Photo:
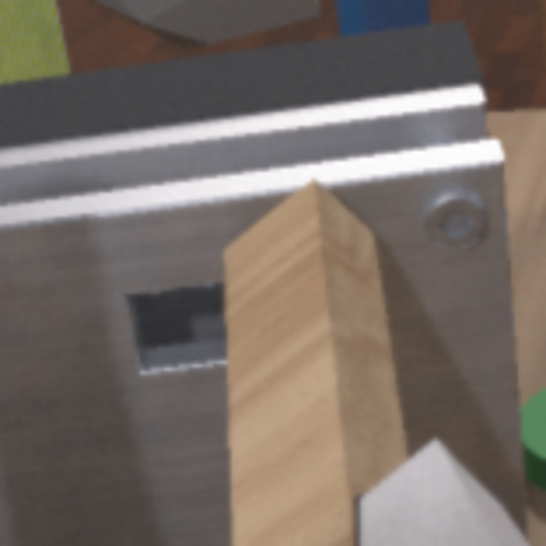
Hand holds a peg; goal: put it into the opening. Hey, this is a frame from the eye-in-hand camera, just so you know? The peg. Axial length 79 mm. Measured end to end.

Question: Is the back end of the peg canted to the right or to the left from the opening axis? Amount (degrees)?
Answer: Right, 1°
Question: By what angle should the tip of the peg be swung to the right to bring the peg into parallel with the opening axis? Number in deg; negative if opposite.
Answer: 1
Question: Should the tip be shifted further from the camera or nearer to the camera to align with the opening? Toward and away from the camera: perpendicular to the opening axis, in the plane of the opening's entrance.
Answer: Further
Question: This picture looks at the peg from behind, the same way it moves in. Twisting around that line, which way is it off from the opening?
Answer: Counterclockwise.
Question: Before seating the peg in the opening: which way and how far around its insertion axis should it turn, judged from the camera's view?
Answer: clockwise 35°
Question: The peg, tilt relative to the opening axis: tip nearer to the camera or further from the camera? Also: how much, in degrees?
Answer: Nearer, 6°
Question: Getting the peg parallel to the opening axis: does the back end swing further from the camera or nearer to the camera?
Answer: Nearer
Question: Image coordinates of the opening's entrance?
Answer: (191, 327)
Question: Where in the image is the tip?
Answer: (298, 241)
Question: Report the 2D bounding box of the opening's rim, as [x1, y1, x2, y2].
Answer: [127, 281, 255, 372]
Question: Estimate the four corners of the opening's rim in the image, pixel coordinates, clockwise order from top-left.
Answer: (127, 296), (243, 281), (255, 357), (142, 372)
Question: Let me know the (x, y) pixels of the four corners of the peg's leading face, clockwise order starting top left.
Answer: (224, 249), (314, 177), (373, 234), (284, 303)
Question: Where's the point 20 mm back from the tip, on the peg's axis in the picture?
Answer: (309, 355)
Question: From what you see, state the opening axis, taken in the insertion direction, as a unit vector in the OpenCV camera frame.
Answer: [-0.01, -0.54, 0.84]
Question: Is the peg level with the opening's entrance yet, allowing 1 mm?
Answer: No
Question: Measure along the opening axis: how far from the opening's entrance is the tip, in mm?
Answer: 4.4 mm
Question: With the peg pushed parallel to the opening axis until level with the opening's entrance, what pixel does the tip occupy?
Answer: (297, 223)
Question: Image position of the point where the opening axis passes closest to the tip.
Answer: (191, 347)
